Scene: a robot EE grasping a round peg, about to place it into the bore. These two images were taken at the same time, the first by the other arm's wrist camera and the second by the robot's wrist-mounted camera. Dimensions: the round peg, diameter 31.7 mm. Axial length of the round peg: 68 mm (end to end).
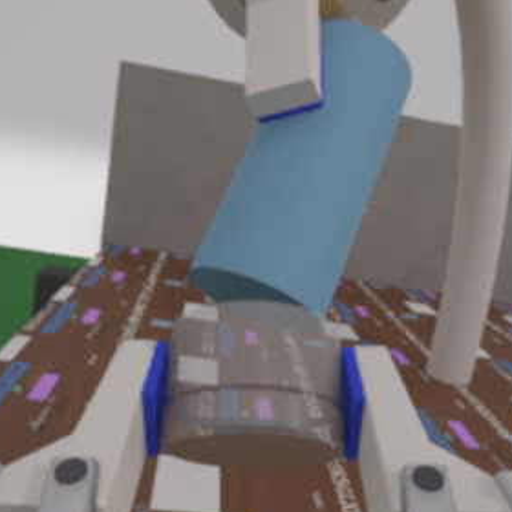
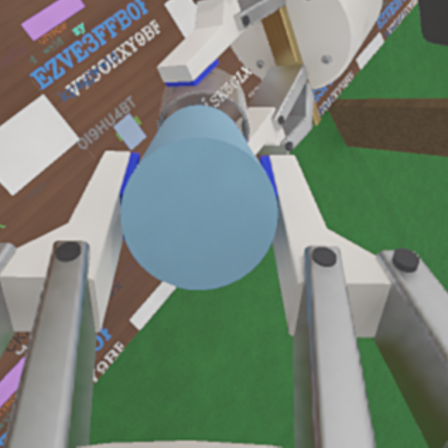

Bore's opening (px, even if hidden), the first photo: (256, 336)
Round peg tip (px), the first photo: (253, 302)
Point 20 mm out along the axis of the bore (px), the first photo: (258, 254)
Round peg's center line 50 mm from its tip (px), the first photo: (329, 124)
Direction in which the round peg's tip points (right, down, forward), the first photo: [-0.36, 0.87, -0.33]
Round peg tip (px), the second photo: (199, 149)
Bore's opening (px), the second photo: (203, 133)
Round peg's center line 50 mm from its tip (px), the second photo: (199, 189)
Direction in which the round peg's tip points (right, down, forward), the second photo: [-0.02, -0.10, 0.99]
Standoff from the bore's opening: 8.9 mm
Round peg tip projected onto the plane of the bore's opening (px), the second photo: (199, 136)
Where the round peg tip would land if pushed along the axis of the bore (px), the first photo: (252, 339)
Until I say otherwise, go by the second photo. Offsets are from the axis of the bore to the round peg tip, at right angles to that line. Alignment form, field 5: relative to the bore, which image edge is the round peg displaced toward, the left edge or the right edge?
Left edge
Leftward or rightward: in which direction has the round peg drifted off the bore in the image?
Leftward
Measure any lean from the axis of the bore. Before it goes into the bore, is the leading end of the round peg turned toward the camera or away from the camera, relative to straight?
away
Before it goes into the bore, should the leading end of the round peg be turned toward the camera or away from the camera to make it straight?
toward
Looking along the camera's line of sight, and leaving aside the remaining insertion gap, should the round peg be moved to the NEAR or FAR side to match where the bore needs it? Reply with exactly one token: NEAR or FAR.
NEAR
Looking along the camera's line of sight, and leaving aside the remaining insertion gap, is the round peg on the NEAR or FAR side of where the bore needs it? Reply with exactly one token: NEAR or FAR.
FAR
